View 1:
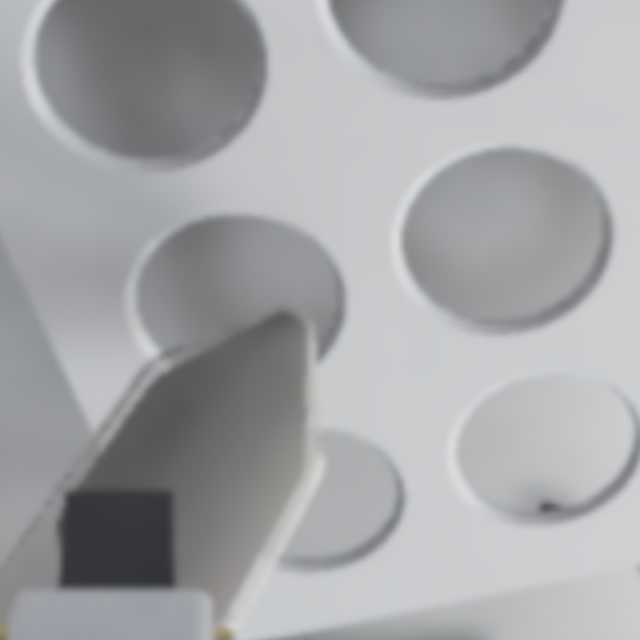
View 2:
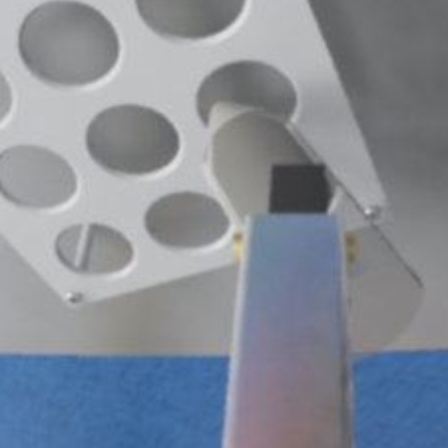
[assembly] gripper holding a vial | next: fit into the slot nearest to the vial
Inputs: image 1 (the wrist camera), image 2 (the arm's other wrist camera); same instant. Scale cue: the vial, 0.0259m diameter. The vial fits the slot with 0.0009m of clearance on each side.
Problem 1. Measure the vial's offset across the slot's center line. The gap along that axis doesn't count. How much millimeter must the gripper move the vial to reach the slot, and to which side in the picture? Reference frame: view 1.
7.3 mm to the left

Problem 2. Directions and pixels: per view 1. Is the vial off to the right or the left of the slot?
It's off to the right.

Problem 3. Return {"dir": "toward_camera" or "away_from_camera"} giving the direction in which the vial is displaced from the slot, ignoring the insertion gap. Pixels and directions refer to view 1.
{"dir": "away_from_camera"}

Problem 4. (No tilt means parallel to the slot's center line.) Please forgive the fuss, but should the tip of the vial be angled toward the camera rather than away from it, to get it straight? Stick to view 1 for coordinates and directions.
No

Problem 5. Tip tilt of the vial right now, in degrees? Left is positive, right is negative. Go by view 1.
-22°

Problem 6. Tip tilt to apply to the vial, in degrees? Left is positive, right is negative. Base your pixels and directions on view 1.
+22°
